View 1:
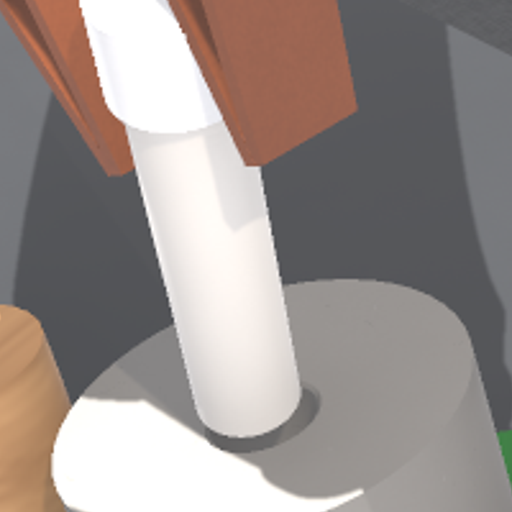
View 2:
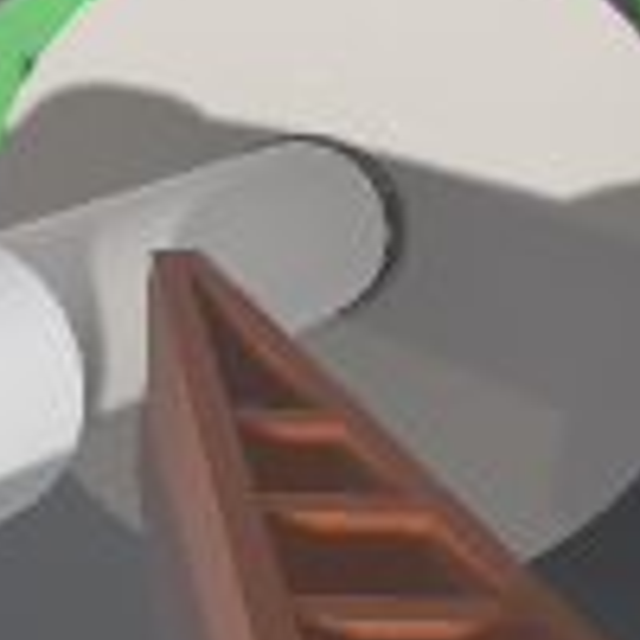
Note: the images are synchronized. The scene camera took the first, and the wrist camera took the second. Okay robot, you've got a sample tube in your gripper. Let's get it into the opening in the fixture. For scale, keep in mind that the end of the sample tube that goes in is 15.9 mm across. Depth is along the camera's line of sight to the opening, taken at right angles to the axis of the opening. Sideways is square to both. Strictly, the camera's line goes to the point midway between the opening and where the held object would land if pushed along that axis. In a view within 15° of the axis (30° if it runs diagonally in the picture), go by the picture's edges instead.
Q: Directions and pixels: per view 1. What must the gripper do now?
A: Swing the sample tube's rear end 4.8 degrees left and 16.9 degrees farther from the camera, pivoting on its tip. Shift the sample tube 1.2 mm right and 0.8 mm farther from the camera. Then slide it straight in.
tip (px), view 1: (249, 400)
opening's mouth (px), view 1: (262, 415)
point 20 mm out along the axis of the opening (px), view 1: (225, 309)
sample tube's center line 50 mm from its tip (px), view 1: (197, 163)
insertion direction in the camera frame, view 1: [0.17, 0.84, 0.51]
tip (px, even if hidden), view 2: (304, 227)
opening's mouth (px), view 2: (306, 231)
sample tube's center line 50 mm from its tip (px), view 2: (50, 335)
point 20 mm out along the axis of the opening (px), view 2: (289, 297)
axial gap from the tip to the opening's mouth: 3.9 mm
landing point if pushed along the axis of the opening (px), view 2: (307, 216)
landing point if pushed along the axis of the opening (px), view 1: (256, 420)
